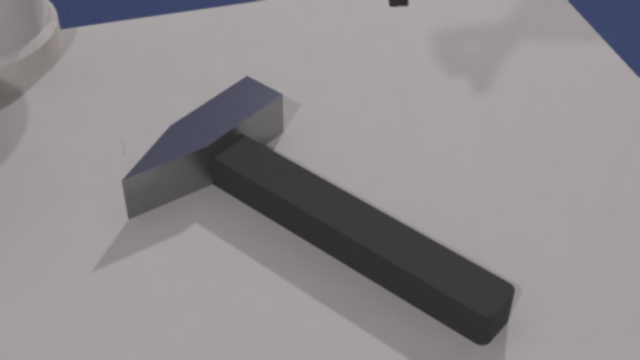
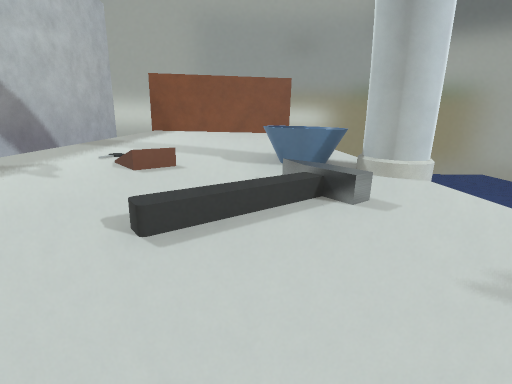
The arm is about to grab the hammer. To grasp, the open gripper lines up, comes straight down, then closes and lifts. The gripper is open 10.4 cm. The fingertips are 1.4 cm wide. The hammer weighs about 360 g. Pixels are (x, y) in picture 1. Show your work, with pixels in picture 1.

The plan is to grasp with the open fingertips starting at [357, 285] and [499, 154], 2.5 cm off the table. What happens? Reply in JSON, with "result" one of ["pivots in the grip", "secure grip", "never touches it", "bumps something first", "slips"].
Way in: clear.
Between the pads: nothing. They close 0.7 cm short of it.
Answer: {"result": "never touches it"}
